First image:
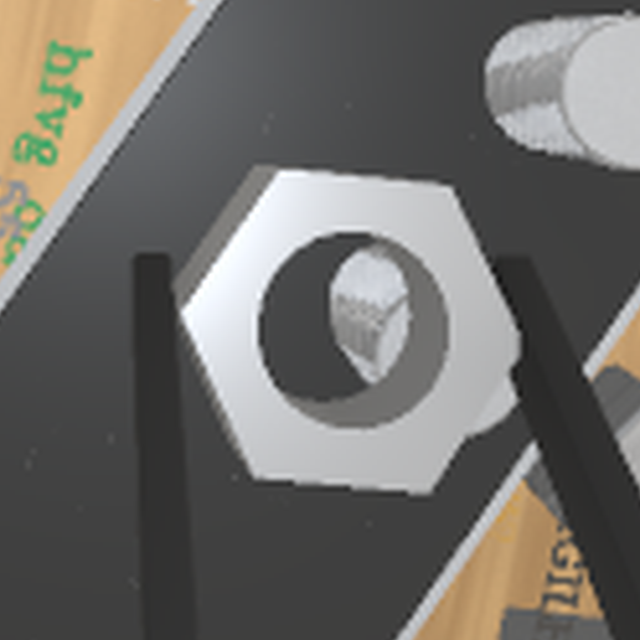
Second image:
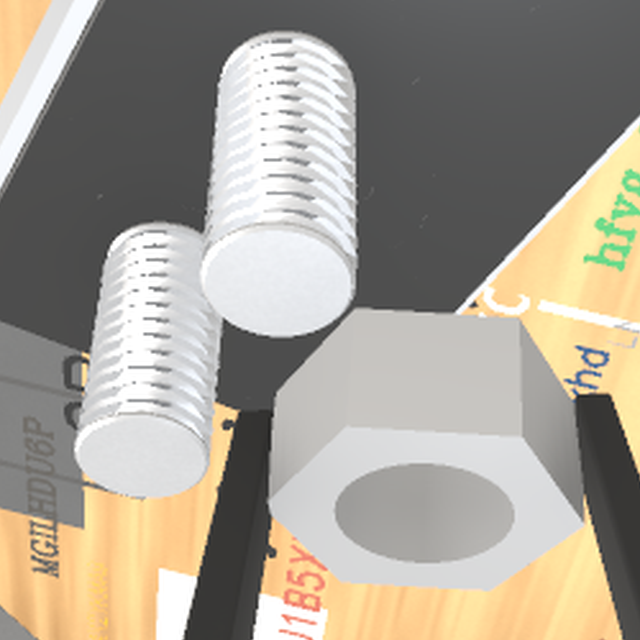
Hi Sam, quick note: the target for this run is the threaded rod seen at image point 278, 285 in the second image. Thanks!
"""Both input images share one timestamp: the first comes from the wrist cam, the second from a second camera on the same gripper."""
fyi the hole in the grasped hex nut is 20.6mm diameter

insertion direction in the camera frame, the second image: [-0.02, -0.77, 0.64]
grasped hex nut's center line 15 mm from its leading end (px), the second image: (424, 501)
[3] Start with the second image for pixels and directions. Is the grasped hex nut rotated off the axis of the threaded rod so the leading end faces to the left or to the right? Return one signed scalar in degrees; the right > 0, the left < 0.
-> 3.5
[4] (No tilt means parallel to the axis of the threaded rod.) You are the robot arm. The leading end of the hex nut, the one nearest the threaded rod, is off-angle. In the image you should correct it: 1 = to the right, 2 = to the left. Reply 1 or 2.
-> 2
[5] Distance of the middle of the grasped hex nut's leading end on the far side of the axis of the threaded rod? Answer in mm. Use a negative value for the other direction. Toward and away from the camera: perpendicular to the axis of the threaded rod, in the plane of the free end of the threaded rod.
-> 6.7
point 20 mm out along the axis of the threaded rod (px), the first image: (490, 394)
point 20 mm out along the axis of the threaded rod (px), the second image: (272, 407)
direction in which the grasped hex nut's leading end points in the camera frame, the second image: [0.04, -0.80, 0.60]
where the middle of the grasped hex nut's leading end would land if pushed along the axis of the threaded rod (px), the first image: (307, 293)
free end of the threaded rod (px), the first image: (452, 359)
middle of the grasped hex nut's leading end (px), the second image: (427, 399)
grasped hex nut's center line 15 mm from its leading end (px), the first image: (349, 327)
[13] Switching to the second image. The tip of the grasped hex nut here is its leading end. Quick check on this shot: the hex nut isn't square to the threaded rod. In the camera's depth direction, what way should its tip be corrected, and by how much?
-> Away from the camera, 2.8°
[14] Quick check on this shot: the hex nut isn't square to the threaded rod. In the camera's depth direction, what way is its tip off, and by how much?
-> Toward the camera, 2.8°
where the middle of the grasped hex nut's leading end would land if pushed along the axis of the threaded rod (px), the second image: (423, 323)
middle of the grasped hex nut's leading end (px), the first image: (321, 310)
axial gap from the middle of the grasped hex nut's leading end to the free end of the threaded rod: 12.9 mm
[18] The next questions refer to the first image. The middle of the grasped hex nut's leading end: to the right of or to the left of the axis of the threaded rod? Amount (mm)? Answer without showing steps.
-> left, 17.8 mm
